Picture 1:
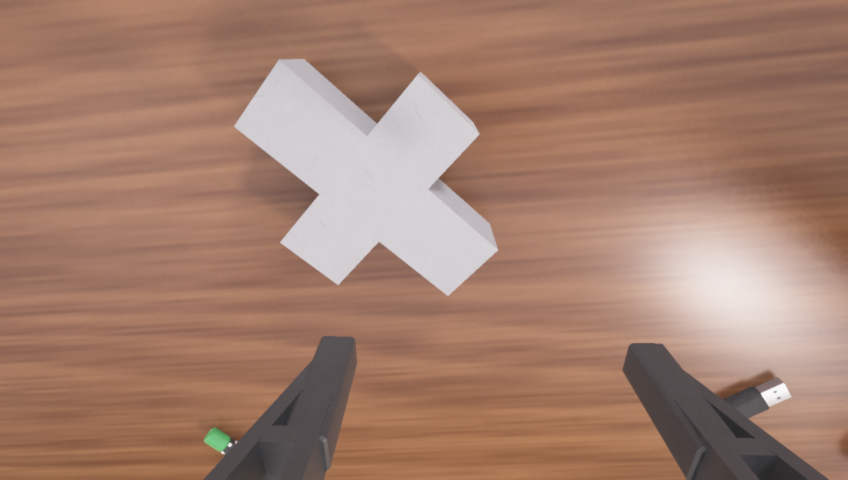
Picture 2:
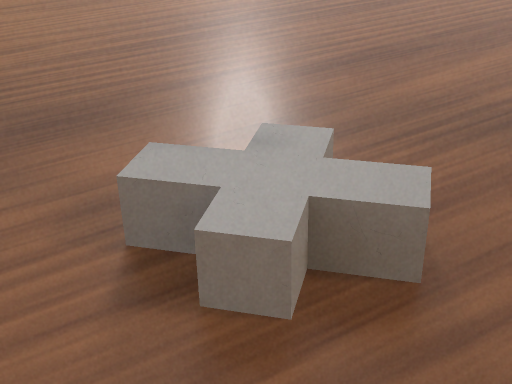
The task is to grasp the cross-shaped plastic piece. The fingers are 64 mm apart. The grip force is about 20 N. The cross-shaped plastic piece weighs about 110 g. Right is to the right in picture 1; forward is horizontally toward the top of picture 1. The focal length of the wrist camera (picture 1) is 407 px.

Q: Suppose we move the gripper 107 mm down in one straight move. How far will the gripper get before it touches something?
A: About 65 mm

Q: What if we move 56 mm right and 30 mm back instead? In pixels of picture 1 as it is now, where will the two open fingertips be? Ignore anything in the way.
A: [573, 444] and [816, 450]

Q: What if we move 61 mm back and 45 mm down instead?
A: [386, 398] and [546, 402]

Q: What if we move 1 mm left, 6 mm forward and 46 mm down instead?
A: [375, 247] and [566, 250]

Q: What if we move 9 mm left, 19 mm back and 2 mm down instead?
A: [328, 400] and [570, 406]
